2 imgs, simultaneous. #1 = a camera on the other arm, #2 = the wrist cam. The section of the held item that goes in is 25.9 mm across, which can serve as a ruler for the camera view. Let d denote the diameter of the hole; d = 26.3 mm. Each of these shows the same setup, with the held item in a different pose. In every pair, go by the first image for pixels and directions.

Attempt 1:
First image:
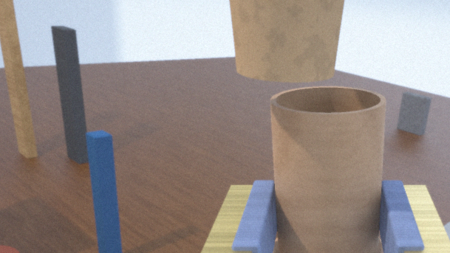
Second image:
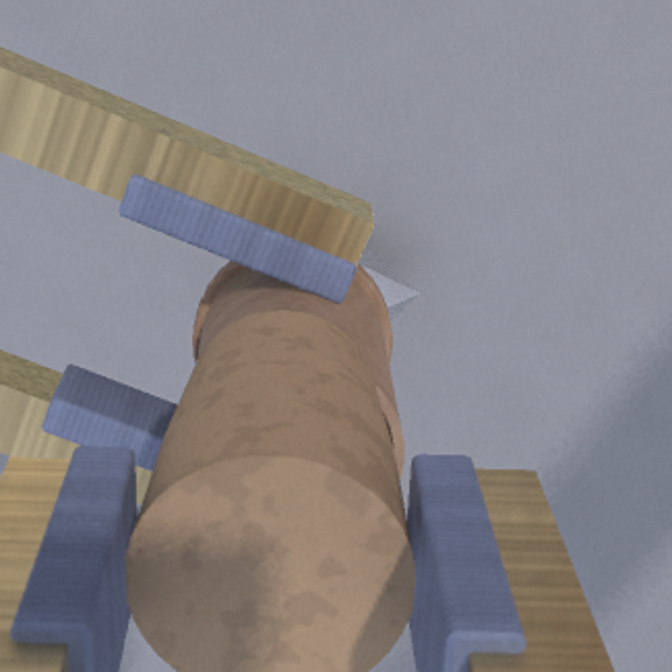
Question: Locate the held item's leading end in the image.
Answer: (285, 71)

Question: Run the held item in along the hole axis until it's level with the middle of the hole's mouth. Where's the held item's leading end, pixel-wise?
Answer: (287, 104)

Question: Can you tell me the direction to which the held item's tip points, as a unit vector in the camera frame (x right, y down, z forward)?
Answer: [-0.06, 0.90, 0.43]

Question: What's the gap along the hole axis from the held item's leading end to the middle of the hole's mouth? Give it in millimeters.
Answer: 7.7 mm

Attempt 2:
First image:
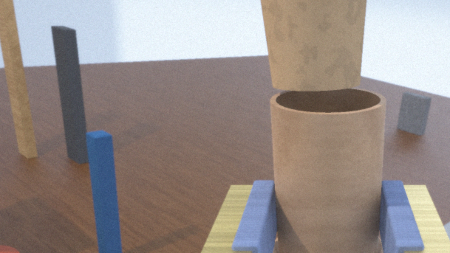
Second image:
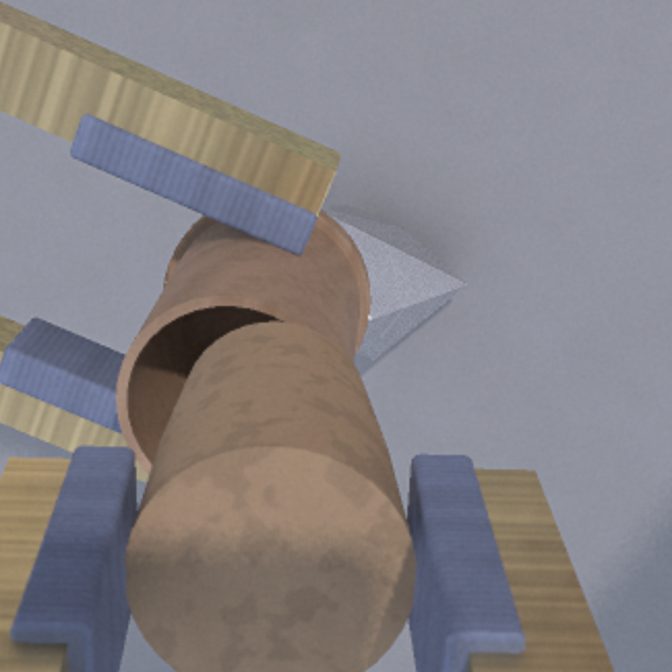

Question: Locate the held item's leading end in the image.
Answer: (316, 84)

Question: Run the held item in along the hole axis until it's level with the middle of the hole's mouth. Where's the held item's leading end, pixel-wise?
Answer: (316, 94)

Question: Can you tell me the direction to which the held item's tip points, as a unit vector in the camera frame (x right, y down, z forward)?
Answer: [0.02, 0.93, 0.36]

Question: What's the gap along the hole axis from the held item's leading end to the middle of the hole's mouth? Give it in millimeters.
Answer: 2.5 mm

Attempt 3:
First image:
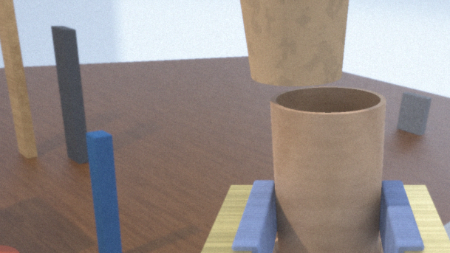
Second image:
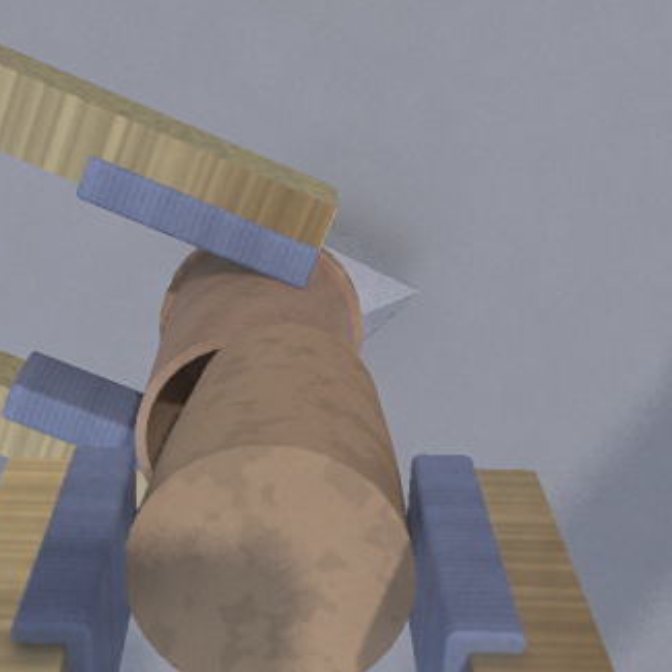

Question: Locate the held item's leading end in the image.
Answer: (296, 75)

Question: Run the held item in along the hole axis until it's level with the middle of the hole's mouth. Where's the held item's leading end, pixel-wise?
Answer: (297, 96)

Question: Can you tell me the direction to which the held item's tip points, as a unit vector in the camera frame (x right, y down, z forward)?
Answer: [0.00, 0.89, 0.45]

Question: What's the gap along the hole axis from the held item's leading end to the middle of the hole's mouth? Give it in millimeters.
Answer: 5.3 mm
